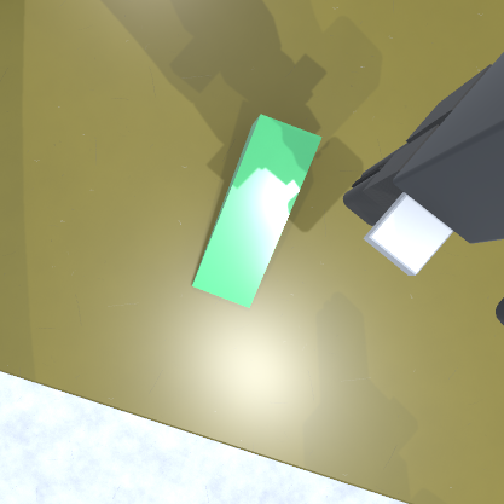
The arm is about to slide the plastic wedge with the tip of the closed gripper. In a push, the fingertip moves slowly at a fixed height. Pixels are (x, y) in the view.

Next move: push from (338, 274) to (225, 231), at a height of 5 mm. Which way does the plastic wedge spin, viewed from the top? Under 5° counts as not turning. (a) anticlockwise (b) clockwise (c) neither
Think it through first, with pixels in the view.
In the view, it goes mostly left.
The center of mass is at (261, 192).
The push's line passes below the center of mass.
Pushing left, below the center of mass, turns it clockwise.
Answer: b
